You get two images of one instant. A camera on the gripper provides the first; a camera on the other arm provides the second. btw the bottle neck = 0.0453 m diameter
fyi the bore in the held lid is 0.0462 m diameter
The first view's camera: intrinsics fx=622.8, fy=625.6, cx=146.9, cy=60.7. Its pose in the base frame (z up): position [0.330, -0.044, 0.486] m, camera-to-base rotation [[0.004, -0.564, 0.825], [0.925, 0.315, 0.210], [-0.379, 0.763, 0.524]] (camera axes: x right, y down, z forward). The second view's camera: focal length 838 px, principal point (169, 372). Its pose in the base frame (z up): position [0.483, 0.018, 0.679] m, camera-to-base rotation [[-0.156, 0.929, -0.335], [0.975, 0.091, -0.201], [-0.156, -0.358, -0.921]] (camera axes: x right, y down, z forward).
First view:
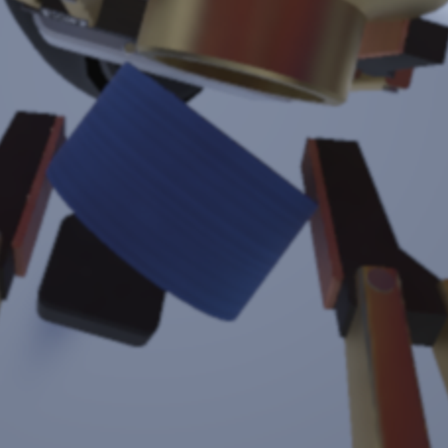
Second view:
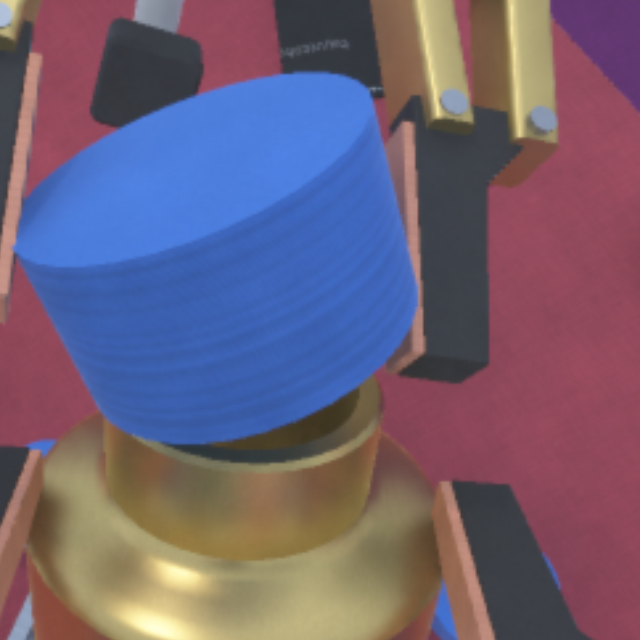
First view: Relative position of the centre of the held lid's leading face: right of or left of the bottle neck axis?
left
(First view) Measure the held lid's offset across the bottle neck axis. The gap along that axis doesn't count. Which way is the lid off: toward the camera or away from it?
Away from the camera, 3.3 mm.
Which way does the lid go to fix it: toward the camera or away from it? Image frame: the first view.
Toward the camera, 3.3 mm.
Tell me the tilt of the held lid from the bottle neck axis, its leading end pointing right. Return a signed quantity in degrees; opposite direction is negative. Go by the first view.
22
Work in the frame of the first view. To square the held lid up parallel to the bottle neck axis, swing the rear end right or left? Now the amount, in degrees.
22 deg right
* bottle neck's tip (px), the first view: (237, 79)
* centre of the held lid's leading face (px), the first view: (219, 130)
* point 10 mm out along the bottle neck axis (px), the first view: (225, 125)
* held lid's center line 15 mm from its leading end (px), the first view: (178, 186)
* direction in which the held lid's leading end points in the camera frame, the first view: [0.60, -0.80, 0.03]
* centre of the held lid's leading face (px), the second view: (246, 328)
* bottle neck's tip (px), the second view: (243, 379)
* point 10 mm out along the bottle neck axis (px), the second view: (247, 325)
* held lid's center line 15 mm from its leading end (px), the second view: (214, 244)
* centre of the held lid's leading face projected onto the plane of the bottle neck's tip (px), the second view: (242, 391)
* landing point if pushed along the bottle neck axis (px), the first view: (232, 79)
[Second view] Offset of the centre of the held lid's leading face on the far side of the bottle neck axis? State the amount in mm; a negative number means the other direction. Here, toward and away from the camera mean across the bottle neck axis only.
-3.4
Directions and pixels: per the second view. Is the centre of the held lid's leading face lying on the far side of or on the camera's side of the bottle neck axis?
camera's side
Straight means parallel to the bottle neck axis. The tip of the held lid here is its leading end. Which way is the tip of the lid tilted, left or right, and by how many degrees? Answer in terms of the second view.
Right, 21 degrees
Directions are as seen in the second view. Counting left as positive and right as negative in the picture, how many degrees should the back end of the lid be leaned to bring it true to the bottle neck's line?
-21°
